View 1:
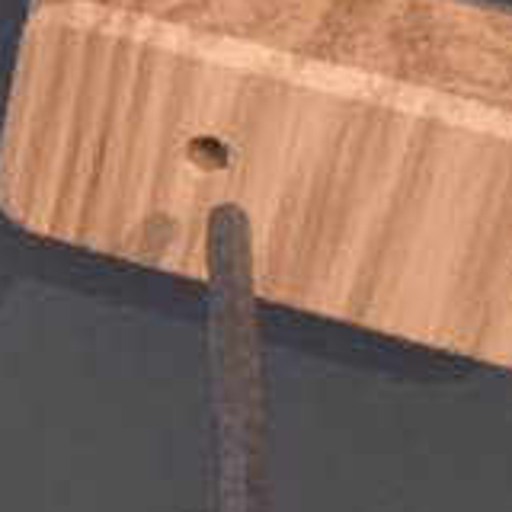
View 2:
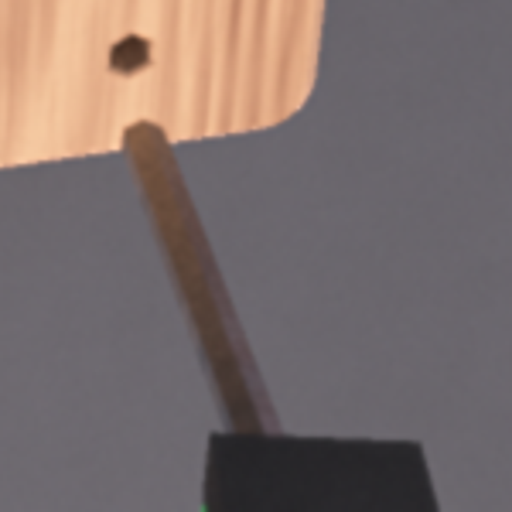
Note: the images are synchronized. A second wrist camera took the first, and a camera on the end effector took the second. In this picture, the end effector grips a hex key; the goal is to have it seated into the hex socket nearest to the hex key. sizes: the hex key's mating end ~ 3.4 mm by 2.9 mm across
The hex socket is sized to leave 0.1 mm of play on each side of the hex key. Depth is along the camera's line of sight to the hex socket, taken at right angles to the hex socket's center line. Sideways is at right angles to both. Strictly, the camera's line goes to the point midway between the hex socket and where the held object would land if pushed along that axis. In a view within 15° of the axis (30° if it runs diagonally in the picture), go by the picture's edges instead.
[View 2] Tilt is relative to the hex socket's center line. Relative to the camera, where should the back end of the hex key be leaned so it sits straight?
Away from the camera
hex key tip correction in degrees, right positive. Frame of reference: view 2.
-6
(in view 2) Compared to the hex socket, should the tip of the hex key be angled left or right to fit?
Left.
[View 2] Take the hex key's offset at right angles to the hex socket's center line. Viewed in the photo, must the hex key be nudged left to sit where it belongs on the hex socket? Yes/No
No
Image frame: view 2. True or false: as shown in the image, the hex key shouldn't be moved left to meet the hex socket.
True
